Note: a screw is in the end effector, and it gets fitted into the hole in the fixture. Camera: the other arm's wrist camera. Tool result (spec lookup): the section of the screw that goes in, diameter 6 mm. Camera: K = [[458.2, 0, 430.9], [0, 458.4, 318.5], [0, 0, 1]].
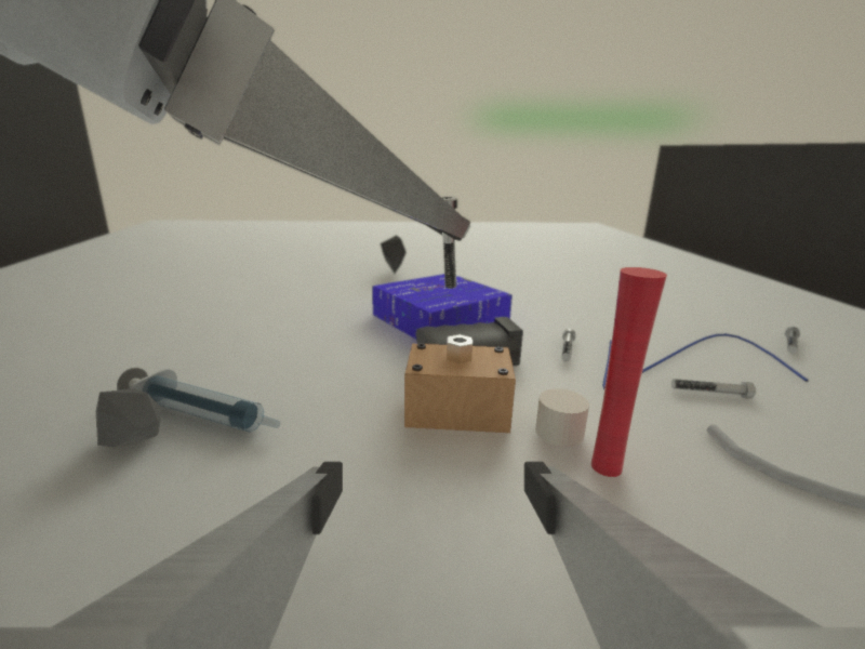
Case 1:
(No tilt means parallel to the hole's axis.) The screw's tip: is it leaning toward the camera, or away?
away
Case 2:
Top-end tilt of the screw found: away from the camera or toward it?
The top end is tilted 5° toward the camera.
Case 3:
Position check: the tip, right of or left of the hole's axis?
Left
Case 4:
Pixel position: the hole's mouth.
(459, 340)
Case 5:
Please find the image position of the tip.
(450, 286)
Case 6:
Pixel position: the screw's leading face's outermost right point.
(456, 286)
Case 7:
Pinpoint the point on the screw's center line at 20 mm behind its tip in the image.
(449, 246)
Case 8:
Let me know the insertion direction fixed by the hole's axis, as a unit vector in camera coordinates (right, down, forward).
[-0.02, 0.94, 0.35]
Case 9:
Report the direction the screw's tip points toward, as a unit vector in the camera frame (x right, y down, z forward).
[0.05, 0.90, 0.42]
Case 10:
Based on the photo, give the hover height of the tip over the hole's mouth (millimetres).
27.2
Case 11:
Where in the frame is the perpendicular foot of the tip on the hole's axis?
(462, 287)
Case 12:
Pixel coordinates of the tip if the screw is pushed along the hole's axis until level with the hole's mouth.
(448, 338)
